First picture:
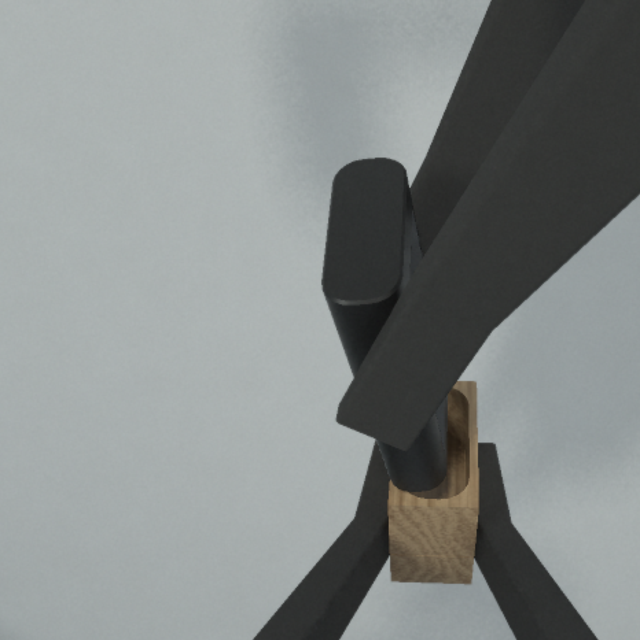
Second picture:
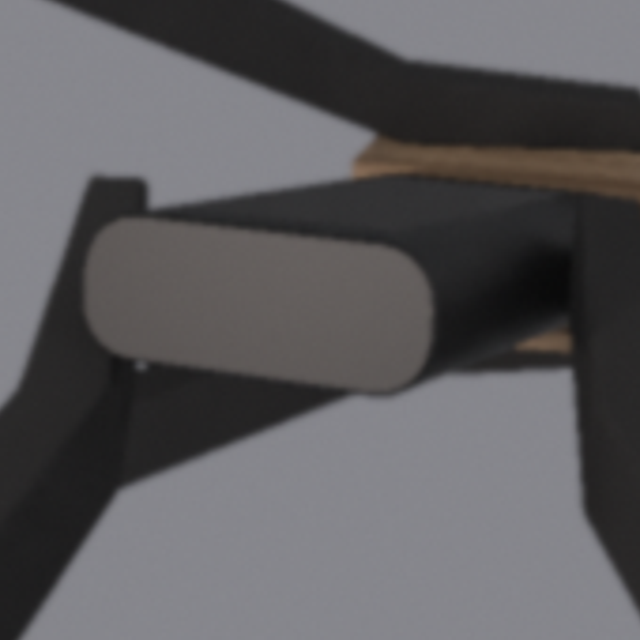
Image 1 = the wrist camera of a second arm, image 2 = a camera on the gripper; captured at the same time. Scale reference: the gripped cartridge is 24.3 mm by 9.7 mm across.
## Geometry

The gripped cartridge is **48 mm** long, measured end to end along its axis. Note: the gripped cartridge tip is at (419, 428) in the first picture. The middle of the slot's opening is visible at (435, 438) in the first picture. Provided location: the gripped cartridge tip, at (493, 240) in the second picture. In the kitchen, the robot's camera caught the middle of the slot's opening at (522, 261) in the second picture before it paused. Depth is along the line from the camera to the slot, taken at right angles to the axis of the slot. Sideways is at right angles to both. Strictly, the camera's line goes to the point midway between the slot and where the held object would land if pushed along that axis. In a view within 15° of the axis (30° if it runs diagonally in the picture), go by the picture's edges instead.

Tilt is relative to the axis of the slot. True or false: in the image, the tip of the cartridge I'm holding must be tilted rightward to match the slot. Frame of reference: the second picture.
False
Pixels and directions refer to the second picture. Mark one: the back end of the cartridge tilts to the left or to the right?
left
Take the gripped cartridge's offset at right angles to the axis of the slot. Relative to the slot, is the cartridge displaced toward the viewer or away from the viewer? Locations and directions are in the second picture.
Toward the viewer
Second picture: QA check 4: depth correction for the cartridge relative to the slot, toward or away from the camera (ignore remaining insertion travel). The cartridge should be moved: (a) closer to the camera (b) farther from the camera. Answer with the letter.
b
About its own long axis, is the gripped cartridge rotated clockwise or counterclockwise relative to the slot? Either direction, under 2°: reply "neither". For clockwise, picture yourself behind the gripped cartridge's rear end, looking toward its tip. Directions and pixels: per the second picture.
neither
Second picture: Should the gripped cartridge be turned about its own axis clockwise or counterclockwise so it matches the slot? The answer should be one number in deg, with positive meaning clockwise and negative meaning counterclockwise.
0.0
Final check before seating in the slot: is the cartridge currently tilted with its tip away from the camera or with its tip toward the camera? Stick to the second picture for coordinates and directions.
It is tilted with its tip 2.7° away from the camera.
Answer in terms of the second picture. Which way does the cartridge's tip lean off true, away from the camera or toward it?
Away
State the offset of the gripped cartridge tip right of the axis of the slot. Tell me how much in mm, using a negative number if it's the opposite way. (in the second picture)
-2.9
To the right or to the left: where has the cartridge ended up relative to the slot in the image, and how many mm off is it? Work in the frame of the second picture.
To the left, 2.9 mm
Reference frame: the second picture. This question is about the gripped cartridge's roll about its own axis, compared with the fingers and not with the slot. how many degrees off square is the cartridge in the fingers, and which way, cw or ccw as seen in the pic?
1.9° cw
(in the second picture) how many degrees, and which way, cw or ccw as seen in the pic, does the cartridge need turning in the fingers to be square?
1.9° ccw
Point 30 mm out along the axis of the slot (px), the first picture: (439, 306)
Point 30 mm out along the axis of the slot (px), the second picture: (475, 363)
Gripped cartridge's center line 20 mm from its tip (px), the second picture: (409, 262)
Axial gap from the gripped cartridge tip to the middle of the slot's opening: 4.7 mm
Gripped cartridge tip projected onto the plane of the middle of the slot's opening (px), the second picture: (500, 227)
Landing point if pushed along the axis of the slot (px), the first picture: (419, 446)
